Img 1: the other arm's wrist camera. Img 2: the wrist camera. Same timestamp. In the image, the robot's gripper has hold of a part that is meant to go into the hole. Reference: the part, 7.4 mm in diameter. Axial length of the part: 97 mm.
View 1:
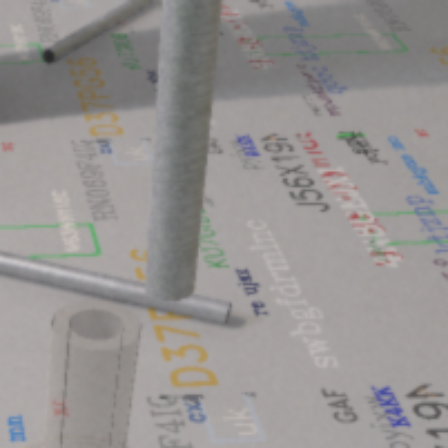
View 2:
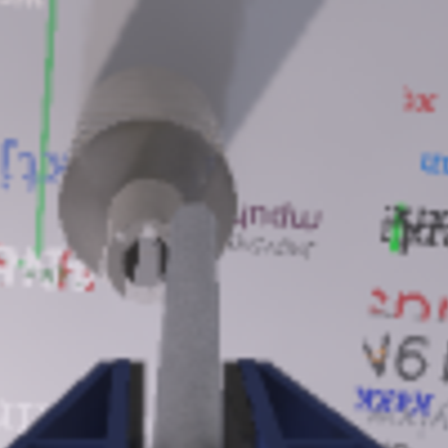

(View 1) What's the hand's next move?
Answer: Tilt the part's tail end 3 deg right, pivoting on its tip. Shift the part 10.7 mm left and 3.8 mm away from the camera. Then guide it straight in.
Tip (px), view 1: [169, 288]
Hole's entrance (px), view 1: [96, 324]
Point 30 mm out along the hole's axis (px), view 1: [113, 146]
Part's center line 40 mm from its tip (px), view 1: [191, 9]
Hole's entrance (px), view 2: [148, 262]
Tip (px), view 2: [193, 226]
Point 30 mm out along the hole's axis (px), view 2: [149, 320]
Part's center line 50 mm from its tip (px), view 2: [189, 347]
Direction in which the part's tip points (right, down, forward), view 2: [0.04, -0.43, 0.90]
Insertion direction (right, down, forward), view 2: [0.00, -0.38, 0.92]
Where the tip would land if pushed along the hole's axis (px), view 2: [191, 210]
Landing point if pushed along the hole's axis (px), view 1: [161, 344]
